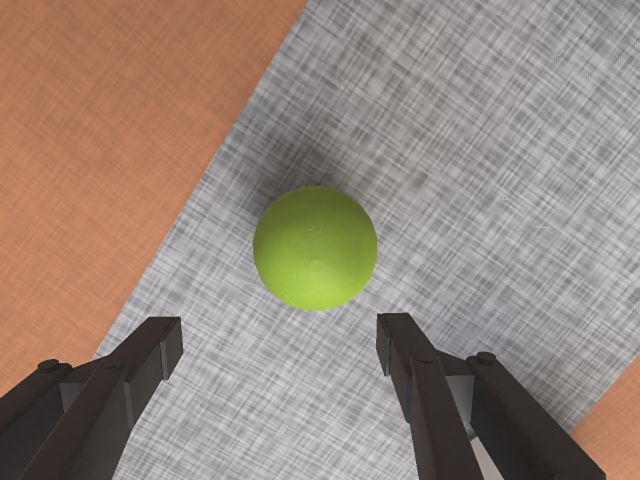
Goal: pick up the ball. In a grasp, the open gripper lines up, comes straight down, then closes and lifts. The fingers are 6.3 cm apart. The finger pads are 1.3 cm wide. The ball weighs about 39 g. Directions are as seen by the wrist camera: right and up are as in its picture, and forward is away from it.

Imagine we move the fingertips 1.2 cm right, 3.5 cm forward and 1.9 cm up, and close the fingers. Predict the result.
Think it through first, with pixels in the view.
Open fingertips: (238, 267) and (395, 265)
Their height above the table: 2.7 cm
Way in: clear.
The fingers overlap it by 2.3 cm from their tips.
Width at the pads: 4.8 cm
Once gripped, the pads press on it about 10° from head-on.
Weight: about 39 g
Center of mass: (315, 248), 0.7 cm horizontally from the middle of where it's gripped
The pads can hold that.
Answer: It's held firmly, and lifts cleanly.

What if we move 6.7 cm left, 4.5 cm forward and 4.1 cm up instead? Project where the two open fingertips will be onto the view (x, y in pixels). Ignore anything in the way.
(56, 214) and (205, 213)

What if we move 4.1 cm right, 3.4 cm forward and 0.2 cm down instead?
(312, 322) and (468, 320)

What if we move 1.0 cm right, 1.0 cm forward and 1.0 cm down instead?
(220, 356) and (401, 352)

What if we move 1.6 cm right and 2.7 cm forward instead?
(245, 319) and (408, 317)

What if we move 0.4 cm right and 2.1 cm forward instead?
(209, 322) and (378, 320)

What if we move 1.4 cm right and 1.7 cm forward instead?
(235, 324) and (408, 321)

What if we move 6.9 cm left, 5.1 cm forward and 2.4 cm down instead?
(59, 365) and (204, 362)
